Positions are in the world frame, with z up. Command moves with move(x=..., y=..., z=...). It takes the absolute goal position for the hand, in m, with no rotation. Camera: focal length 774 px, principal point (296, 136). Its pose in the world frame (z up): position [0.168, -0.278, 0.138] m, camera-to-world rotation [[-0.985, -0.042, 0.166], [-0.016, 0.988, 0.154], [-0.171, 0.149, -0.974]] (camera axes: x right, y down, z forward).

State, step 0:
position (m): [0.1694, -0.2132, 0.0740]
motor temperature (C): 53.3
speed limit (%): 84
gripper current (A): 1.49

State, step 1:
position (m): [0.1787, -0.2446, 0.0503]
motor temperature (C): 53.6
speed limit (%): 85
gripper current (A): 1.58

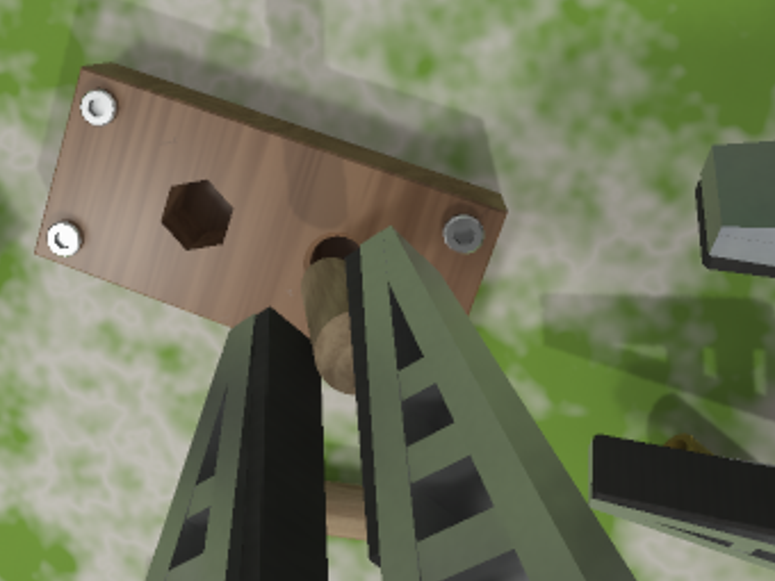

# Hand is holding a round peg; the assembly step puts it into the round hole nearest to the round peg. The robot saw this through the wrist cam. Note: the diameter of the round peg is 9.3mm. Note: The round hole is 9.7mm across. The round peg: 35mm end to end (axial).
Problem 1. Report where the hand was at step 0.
[0.1694, -0.2132, 0.0740]

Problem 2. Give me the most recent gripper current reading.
1.58 A

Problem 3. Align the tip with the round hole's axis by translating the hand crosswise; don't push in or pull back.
move(x=0.1788, y=-0.2447, z=0.0503)

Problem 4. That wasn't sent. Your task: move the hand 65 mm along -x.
move(x=0.1137, y=-0.2446, z=0.0503)
